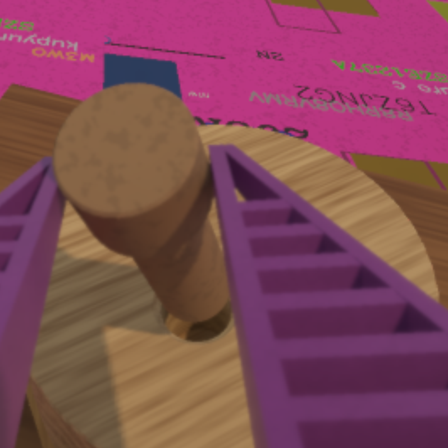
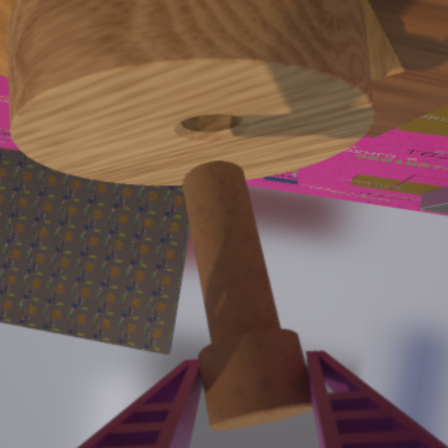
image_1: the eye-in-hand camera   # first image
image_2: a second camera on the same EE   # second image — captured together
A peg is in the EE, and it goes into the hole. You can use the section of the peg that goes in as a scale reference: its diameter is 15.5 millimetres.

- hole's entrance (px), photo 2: (211, 128)
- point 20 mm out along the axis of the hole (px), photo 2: (217, 203)
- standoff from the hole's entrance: 14.6 mm
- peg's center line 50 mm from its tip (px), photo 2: (255, 378)
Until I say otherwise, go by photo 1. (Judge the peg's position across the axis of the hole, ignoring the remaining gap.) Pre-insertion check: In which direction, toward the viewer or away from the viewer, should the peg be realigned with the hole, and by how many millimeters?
Away from the viewer, 5.8 mm
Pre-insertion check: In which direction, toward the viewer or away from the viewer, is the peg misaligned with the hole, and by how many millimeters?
Toward the viewer, 5.8 mm
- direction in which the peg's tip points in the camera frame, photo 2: [-0.20, -0.90, 0.40]
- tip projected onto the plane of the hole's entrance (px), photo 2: (208, 120)
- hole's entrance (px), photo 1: (195, 303)
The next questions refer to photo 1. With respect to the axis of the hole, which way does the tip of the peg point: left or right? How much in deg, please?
right, 8 degrees
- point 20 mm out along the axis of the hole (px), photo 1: (190, 243)
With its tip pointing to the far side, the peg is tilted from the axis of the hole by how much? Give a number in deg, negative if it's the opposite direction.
17
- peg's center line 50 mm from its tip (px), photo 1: (136, 170)
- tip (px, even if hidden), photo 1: (194, 284)
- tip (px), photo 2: (213, 177)
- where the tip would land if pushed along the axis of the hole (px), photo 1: (197, 327)
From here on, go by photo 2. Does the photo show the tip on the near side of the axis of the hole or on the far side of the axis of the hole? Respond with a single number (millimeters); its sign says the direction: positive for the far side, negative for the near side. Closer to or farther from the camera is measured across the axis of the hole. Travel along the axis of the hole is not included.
-5.7
